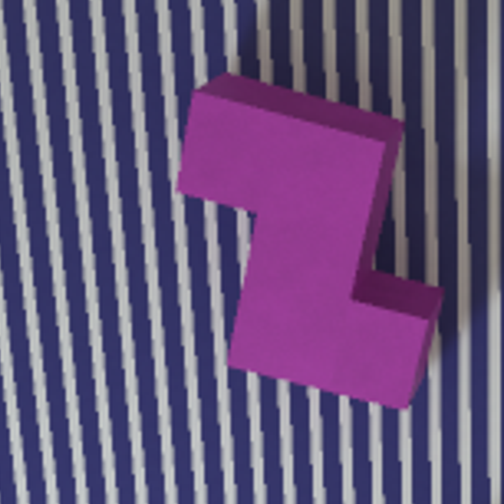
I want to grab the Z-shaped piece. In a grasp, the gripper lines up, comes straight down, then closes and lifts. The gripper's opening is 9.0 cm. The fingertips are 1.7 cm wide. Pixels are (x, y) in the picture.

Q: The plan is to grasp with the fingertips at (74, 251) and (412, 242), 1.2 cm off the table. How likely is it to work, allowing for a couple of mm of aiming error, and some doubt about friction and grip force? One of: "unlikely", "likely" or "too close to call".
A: likely
